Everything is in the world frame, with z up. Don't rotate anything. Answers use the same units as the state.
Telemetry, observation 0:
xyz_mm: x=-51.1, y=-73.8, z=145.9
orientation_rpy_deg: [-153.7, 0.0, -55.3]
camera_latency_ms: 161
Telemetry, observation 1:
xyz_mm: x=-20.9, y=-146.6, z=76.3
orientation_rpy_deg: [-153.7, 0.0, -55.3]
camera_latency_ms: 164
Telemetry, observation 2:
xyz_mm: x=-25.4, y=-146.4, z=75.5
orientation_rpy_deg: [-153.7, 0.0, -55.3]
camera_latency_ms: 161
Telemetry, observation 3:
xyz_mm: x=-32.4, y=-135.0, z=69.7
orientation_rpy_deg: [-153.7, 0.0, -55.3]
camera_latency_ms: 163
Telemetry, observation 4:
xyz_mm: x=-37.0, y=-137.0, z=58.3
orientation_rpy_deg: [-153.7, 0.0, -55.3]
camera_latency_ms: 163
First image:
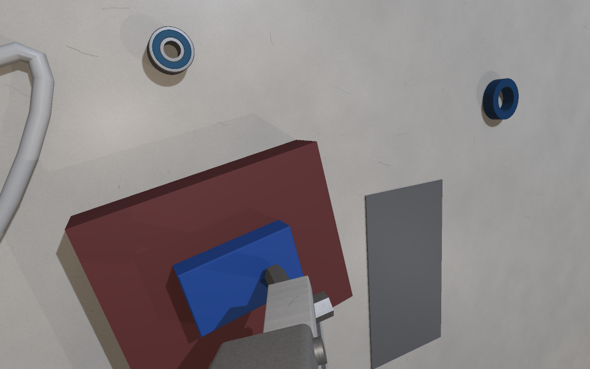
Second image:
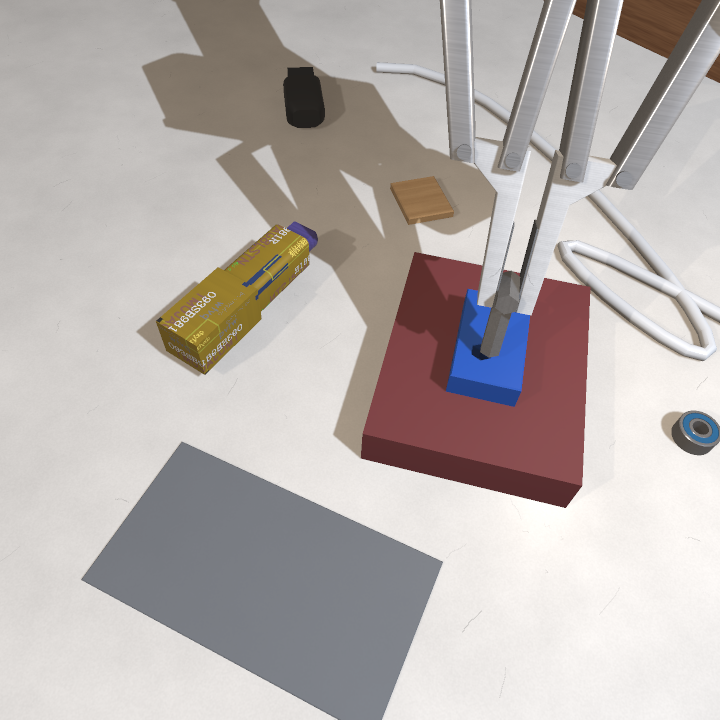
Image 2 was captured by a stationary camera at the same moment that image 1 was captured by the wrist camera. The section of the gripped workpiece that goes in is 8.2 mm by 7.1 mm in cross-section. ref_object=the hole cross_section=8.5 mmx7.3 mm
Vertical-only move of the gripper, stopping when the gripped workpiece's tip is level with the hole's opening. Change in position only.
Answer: x=0.0, y=0.0, z=-2.8
